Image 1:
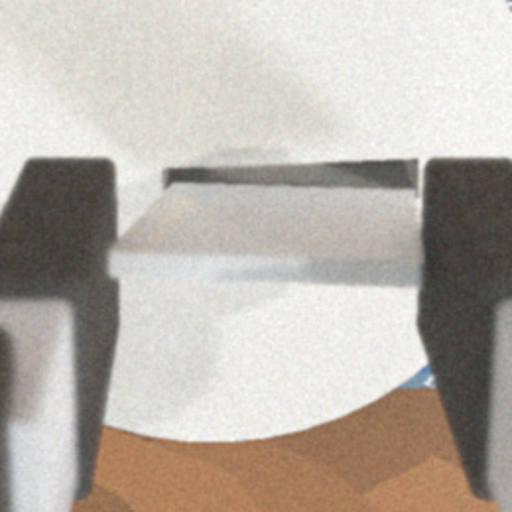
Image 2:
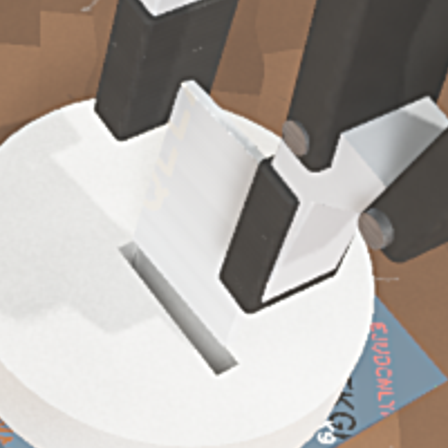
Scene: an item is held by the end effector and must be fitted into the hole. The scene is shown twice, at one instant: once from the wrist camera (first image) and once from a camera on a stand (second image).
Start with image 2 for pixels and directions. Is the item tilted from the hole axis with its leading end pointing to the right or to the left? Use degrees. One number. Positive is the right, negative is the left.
0
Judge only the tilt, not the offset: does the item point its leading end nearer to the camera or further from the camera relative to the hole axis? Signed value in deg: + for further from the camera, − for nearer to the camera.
-12
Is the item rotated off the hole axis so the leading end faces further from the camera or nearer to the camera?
Nearer
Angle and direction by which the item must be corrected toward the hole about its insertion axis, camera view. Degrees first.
2° counterclockwise
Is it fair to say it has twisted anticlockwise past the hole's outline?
No
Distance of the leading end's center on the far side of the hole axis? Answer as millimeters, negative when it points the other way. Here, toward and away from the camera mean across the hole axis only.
0
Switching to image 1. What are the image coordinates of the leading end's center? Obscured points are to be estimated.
(292, 196)
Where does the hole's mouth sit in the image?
(290, 183)
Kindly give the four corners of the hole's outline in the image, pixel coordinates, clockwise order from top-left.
(161, 168), (419, 157), (419, 198), (163, 208)
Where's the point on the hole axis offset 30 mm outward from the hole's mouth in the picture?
(309, 301)
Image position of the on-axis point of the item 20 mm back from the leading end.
(275, 237)
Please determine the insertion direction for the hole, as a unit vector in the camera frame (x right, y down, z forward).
[0.00, -0.29, 0.96]
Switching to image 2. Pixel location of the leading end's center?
(182, 290)
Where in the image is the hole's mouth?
(177, 305)
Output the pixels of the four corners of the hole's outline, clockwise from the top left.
(116, 248), (139, 237), (239, 364), (216, 376)
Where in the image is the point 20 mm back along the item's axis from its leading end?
(215, 194)
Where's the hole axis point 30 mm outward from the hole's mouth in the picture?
(216, 189)
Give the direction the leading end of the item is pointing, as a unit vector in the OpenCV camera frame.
[-0.17, 0.74, 0.65]
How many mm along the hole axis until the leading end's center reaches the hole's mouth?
4 mm
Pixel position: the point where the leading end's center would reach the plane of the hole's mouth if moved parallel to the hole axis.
(177, 305)
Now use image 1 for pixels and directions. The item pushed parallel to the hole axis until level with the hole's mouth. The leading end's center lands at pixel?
(290, 183)
